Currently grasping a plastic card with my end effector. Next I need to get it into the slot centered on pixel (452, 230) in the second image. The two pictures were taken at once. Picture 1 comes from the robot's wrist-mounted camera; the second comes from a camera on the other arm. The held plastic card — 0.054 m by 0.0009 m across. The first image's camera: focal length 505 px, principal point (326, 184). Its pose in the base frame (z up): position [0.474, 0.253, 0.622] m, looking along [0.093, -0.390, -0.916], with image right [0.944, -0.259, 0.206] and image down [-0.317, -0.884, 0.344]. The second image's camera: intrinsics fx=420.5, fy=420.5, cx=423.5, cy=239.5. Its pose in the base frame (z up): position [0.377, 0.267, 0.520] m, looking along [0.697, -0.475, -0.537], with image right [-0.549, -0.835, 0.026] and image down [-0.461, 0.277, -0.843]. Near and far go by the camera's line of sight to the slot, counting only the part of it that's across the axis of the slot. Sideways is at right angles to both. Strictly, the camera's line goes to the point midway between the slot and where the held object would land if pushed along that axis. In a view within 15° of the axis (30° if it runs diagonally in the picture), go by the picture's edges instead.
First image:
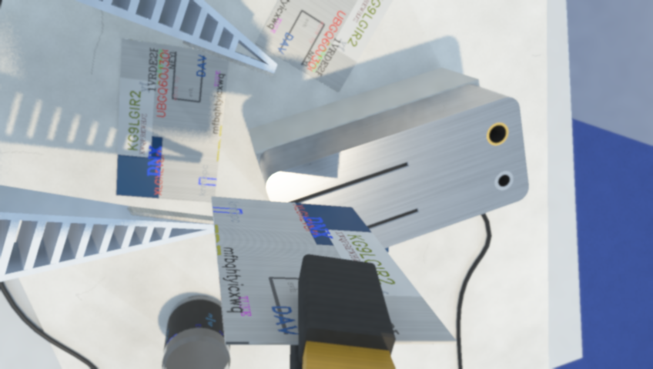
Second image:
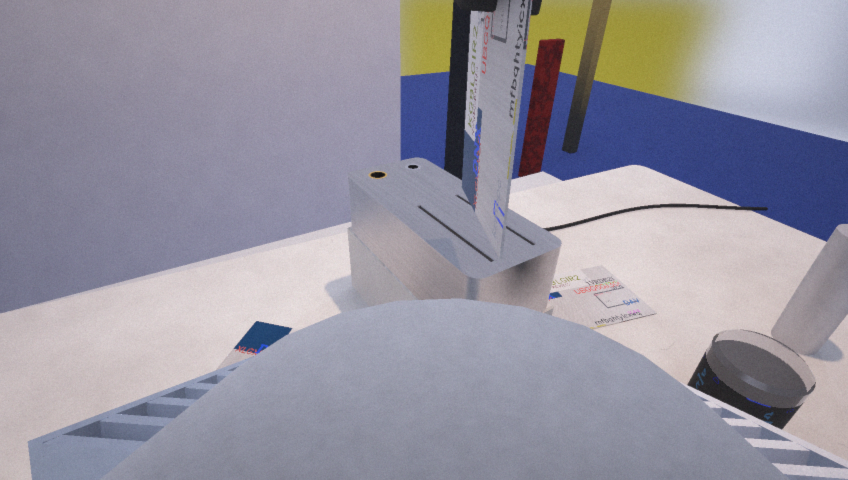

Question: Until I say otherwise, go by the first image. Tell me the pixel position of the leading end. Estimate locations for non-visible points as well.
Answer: (284, 202)
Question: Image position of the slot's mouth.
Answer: (349, 184)
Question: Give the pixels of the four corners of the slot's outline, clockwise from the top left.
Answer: (290, 201), (406, 162), (406, 166), (291, 205)
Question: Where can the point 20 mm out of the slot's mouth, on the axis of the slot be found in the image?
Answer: (361, 201)
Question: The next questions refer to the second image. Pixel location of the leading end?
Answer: (478, 218)
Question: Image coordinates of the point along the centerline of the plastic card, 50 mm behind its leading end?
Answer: (490, 68)
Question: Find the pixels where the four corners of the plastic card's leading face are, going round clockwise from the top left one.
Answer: (462, 189), (464, 189), (500, 256), (498, 257)
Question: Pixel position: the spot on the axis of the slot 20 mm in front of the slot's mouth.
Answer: (455, 190)
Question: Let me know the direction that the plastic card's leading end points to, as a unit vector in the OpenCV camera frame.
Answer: [0.00, 0.86, 0.51]
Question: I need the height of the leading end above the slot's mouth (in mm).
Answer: 24.0 mm
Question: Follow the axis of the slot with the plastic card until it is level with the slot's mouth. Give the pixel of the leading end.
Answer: (472, 272)
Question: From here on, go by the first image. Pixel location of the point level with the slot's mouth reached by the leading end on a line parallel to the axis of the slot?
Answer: (276, 181)
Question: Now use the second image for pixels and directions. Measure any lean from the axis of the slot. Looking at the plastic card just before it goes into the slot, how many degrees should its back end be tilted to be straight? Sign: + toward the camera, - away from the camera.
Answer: +1.7°
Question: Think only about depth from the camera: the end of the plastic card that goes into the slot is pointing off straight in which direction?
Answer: Toward the camera
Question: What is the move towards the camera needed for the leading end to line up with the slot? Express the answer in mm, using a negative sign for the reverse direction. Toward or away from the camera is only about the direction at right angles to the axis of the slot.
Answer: -30.0
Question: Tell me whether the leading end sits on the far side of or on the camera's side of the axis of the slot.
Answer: Camera's side
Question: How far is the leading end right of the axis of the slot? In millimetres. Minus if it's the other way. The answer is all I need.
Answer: 10.1
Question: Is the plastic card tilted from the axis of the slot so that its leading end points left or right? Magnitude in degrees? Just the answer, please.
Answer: Right, 1.5°
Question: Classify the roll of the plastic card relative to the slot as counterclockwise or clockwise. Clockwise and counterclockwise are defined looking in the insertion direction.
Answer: Clockwise
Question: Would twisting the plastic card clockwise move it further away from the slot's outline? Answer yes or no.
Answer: Yes
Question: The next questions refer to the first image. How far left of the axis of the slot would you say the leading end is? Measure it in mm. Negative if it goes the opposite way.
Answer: 26.7
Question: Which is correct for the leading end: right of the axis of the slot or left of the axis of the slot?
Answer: Left
